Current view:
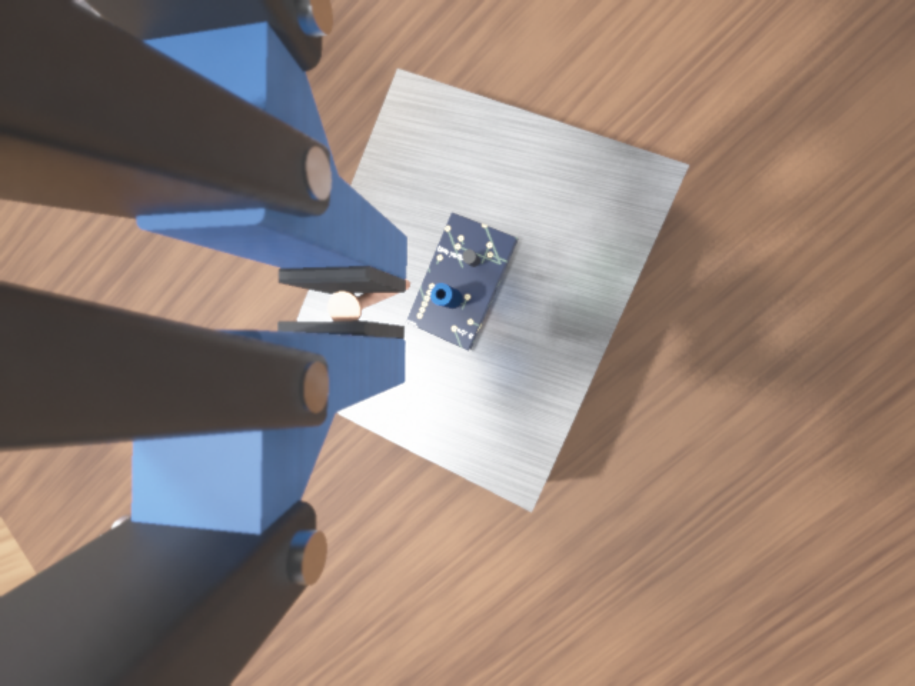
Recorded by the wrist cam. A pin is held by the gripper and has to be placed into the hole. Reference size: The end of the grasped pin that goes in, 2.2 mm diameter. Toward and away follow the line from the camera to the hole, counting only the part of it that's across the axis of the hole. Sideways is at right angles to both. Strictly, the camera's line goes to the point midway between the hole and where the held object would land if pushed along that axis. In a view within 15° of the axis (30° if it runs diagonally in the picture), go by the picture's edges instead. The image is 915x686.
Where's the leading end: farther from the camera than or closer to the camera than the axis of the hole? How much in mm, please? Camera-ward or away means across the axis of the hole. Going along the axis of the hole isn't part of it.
farther, 0.1 mm

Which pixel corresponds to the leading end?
(410, 282)

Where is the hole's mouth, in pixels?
(440, 294)

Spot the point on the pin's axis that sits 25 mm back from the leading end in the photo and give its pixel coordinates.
(356, 304)

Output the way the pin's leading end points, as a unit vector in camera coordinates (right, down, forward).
[0.23, -0.23, 0.94]

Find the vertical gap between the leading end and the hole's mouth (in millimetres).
21.1 mm

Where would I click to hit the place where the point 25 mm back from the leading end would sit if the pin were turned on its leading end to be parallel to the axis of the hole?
(354, 261)

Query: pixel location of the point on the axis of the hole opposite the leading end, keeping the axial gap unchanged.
(410, 283)

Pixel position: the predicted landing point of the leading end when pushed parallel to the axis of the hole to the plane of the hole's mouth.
(440, 293)
